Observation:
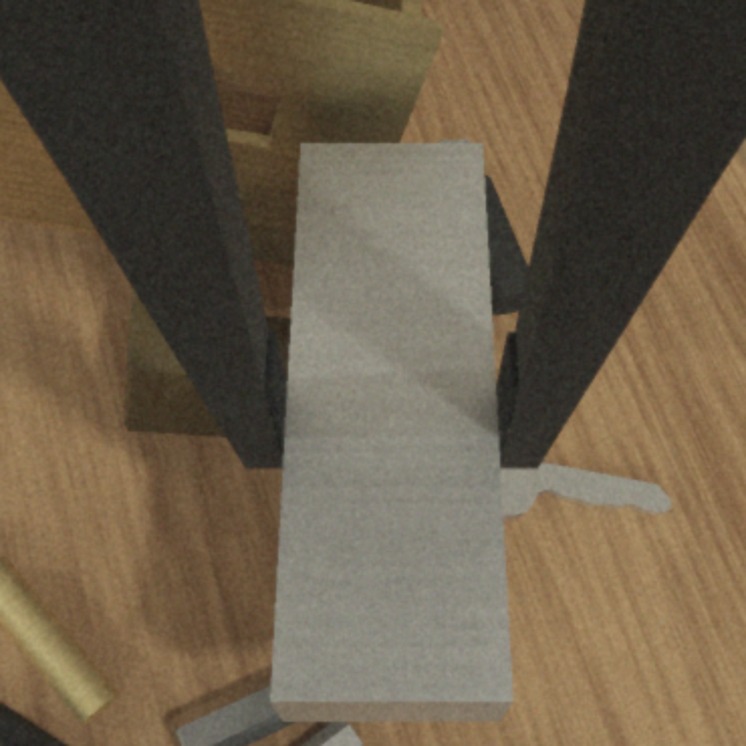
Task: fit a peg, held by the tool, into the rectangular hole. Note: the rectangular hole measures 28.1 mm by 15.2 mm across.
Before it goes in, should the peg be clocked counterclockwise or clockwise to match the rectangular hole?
clockwise
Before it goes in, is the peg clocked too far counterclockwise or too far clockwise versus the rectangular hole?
counterclockwise
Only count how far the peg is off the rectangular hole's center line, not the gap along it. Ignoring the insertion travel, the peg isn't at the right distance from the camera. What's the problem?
It's too far from the camera.
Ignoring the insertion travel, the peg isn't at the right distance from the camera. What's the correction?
Bring it closer to the camera.
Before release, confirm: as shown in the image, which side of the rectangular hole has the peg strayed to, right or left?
Right
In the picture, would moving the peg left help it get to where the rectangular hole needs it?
Yes
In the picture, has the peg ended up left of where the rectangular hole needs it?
No
